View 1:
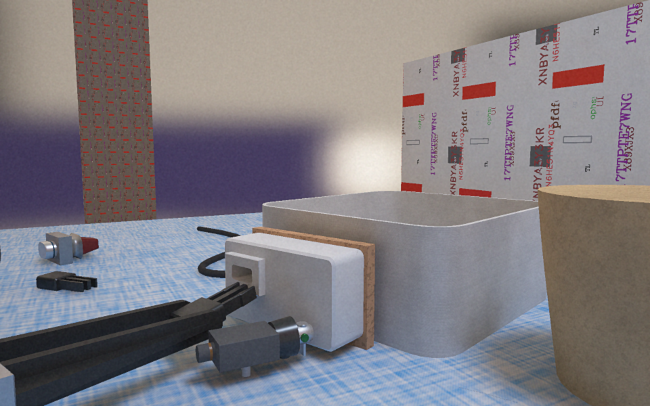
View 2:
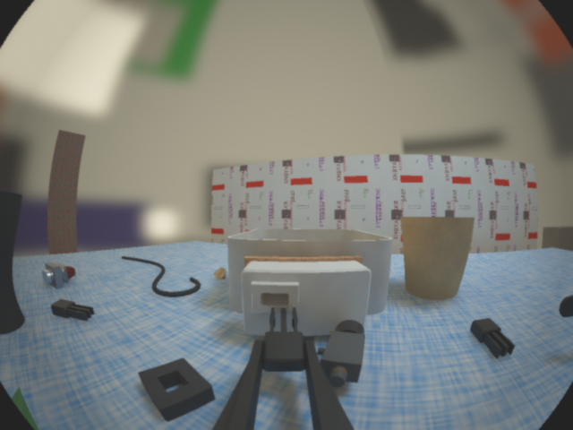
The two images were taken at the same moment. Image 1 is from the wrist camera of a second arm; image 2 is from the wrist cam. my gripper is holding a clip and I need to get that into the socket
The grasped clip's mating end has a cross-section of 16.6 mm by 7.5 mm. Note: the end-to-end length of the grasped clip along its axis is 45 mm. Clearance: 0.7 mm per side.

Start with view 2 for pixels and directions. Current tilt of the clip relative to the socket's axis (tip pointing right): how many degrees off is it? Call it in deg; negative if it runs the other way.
-1
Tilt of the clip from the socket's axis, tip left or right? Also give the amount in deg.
1 degree left
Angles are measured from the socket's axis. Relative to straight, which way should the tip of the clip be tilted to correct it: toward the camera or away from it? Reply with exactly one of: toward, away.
away
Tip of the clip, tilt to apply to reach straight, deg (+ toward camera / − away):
-11°
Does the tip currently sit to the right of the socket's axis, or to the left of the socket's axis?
right
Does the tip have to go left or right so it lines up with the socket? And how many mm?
6.0 mm left
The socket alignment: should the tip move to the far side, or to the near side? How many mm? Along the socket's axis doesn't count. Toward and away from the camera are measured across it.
7.9 mm to the near side
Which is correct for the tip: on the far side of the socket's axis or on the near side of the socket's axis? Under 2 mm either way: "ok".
far side
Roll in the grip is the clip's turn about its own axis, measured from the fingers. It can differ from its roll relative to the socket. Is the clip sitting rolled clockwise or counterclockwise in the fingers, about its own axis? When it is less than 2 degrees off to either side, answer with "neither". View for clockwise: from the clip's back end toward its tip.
neither
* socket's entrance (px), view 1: x=241, y=274
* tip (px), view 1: x=247, y=289
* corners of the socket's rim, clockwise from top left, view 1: x=231, y=264, x=251, y=269, x=252, y=284, x=232, y=278
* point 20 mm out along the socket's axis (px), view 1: x=213, y=281
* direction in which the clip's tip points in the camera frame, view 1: [0.62, -0.27, 0.74]
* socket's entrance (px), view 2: x=274, y=299
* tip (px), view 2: x=283, y=311
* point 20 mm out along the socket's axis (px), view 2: x=273, y=313
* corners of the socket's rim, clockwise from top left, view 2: x=260, y=292, x=289, y=293, x=288, y=306, x=260, y=305
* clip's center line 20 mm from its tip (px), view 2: x=283, y=332
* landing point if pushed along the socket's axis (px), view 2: x=283, y=311
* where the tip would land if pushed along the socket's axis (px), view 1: x=248, y=289
